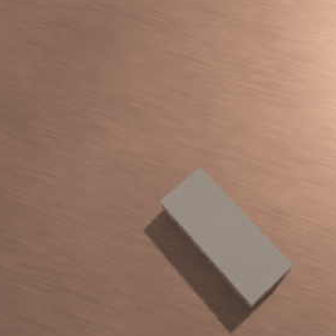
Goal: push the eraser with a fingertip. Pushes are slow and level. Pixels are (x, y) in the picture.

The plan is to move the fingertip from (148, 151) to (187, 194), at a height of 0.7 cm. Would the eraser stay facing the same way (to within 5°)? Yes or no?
Yes
